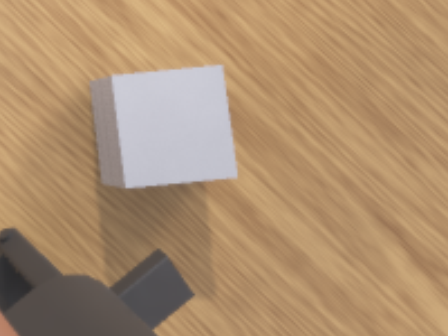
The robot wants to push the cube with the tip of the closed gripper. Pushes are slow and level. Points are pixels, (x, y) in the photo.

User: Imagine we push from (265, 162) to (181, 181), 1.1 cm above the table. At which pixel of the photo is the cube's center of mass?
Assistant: (159, 126)

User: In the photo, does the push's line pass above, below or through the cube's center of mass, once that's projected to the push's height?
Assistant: Below it

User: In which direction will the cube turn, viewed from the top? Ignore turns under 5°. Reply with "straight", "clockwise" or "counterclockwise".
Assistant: clockwise
